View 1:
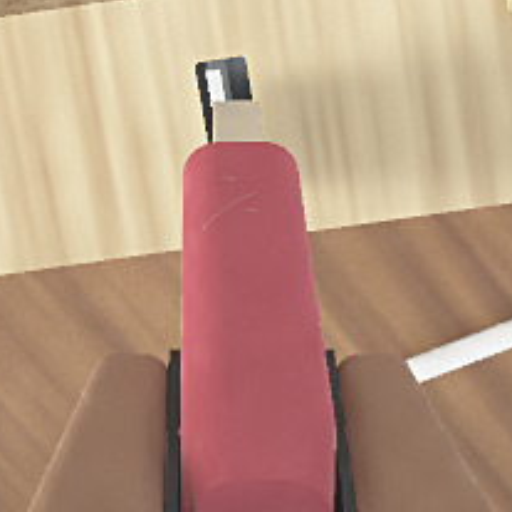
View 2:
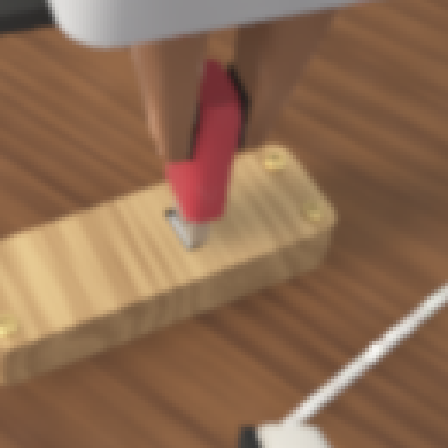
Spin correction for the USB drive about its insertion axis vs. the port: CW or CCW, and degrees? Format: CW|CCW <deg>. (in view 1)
CCW 9.1
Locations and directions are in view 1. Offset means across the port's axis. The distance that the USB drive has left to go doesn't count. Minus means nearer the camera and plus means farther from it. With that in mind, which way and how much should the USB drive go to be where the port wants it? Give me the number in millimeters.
-2.1 mm
